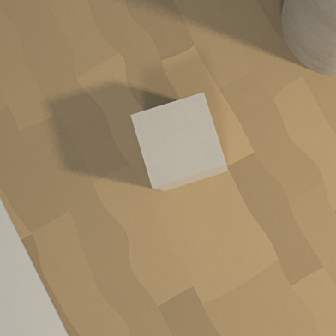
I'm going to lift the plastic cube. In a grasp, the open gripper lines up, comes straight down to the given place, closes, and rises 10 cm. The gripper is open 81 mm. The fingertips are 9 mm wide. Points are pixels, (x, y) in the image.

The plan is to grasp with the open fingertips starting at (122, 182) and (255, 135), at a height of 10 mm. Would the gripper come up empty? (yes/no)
no
